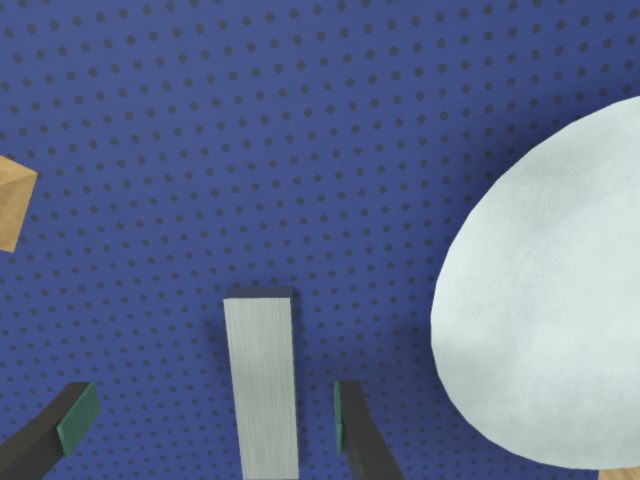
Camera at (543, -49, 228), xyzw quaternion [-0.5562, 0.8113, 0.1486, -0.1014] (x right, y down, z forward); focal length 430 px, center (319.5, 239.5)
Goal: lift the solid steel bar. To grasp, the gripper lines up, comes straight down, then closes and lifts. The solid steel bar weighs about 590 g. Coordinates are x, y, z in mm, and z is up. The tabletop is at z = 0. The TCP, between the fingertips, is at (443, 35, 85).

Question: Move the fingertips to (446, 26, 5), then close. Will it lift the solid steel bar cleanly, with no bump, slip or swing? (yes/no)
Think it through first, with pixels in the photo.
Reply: Open fingertips: (175, 293) and (343, 291)
Their height above the table: 5 mm
Way in: clear.
The fingers overlap it by 10 mm from their tips.
Width at the pads: 37 mm
Once gripped, the pads press on it head-on.
Weight: about 590 g
Center of mass: (265, 389), 66 mm horizontally from the middle of where it's gripped
That's more twist than the pads can resist.
Answer: no

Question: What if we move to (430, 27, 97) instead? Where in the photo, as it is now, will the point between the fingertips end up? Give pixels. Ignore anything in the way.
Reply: (242, 437)

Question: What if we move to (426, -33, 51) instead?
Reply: (377, 332)

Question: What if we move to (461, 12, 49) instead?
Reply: (261, 300)
